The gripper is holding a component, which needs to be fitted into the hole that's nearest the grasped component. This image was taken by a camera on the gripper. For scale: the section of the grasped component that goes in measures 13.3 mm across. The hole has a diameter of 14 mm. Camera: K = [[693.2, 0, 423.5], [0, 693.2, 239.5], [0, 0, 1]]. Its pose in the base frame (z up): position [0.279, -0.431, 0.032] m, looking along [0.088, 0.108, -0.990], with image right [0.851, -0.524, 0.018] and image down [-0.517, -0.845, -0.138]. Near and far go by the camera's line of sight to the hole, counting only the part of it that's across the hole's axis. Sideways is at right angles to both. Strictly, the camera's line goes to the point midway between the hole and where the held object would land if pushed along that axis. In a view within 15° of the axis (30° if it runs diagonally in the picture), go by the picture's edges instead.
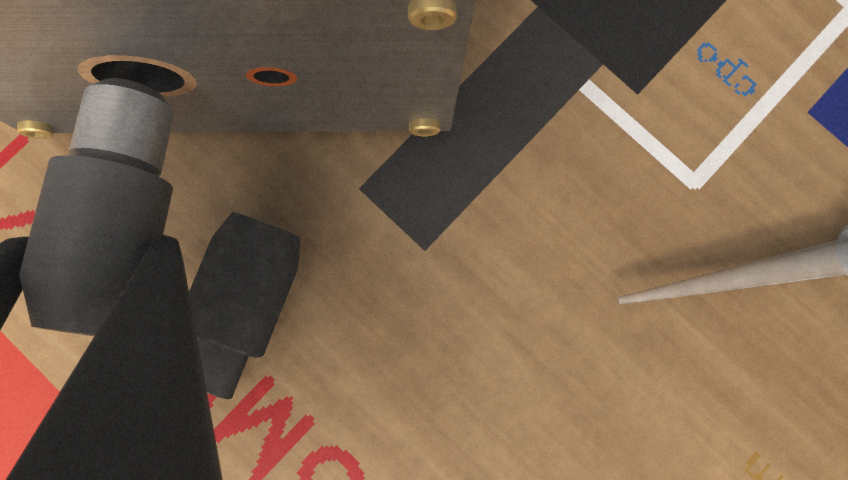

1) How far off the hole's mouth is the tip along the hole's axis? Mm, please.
3.0 mm

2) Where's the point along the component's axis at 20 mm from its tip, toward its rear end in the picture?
(104, 213)

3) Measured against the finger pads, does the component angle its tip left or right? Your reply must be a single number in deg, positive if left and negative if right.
-8.2

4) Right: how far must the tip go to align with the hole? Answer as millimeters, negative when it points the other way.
0.8

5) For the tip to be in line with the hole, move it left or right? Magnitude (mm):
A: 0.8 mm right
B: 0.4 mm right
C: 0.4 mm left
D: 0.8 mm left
A

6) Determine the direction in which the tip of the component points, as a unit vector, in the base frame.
[0.63, 0.77, -0.08]

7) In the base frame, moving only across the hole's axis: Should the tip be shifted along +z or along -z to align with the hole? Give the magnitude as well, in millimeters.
1.8 mm -z

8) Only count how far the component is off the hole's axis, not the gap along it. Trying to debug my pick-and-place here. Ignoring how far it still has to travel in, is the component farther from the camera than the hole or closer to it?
Closer

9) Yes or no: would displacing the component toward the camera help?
No

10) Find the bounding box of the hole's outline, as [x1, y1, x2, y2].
[91, 60, 184, 92]

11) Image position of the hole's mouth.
(139, 77)

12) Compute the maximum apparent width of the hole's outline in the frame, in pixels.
94

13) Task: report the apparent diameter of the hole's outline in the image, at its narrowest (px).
30

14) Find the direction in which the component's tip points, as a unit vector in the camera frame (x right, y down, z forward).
[0.13, -0.97, 0.22]

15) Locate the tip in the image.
(133, 91)

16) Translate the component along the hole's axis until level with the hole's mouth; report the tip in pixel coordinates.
(133, 73)

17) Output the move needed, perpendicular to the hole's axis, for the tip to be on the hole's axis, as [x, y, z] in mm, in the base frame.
[0.1, -0.1, -1.8]

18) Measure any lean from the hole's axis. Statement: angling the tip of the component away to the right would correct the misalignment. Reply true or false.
false

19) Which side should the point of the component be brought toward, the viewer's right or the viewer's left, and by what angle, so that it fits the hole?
The viewer's left, 9.3°
